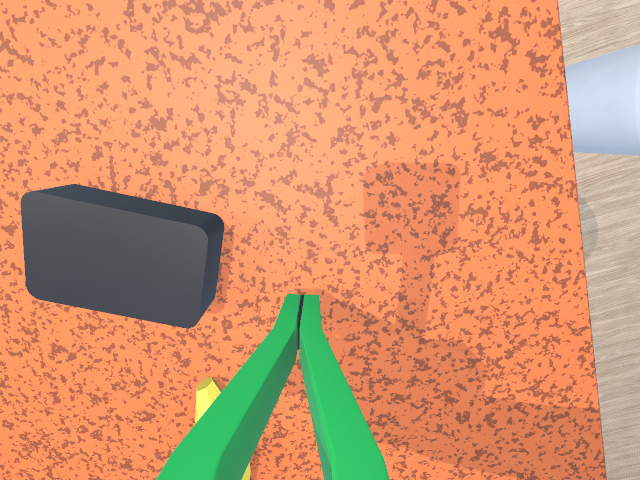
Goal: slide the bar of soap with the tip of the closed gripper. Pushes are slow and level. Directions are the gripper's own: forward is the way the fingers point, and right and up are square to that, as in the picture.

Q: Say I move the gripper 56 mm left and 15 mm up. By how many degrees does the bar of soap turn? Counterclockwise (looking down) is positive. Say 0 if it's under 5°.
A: 0

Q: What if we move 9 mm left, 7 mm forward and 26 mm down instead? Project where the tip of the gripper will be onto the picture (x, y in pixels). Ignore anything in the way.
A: (286, 344)

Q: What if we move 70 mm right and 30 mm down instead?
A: (441, 363)
